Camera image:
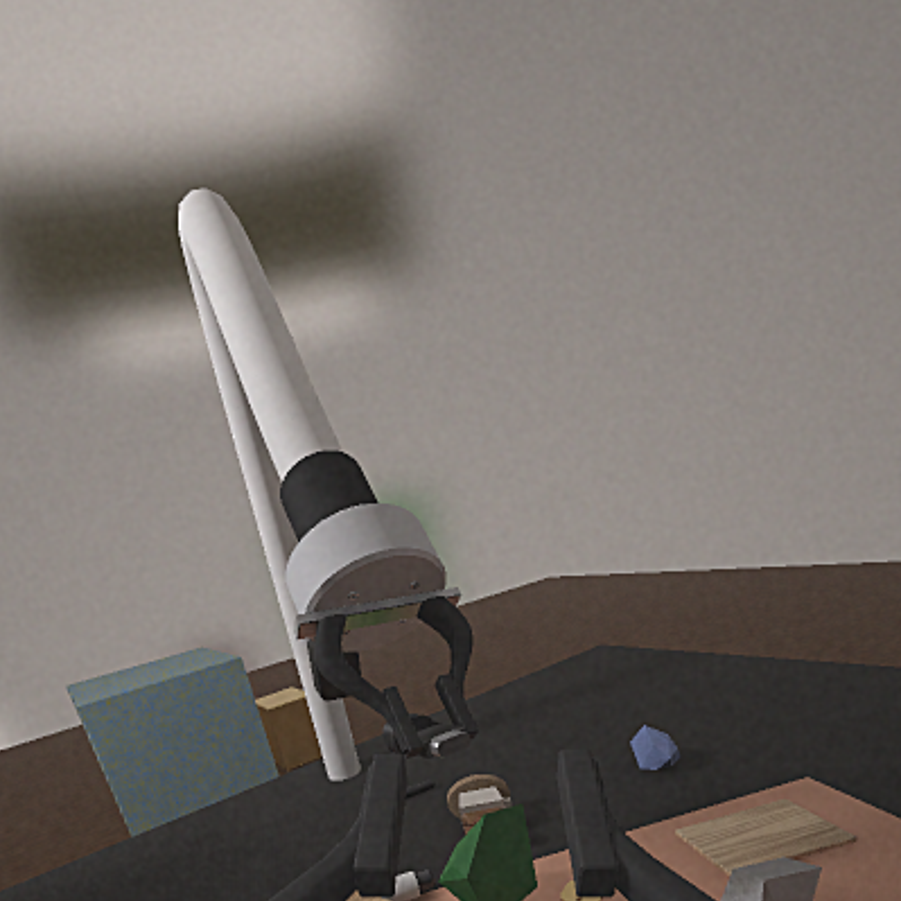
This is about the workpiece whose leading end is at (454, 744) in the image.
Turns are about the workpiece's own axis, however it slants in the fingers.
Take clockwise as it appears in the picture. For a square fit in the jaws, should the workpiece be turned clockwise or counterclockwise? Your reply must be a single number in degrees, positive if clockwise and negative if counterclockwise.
5
